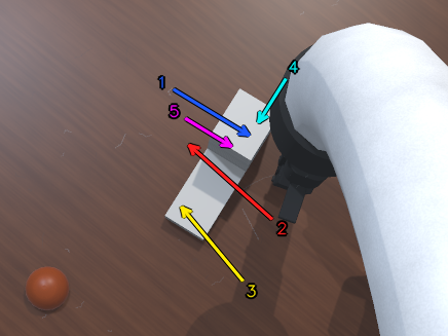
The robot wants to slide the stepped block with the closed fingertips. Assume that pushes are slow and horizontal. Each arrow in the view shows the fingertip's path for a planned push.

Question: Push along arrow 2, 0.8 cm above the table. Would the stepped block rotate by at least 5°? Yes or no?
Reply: Yes
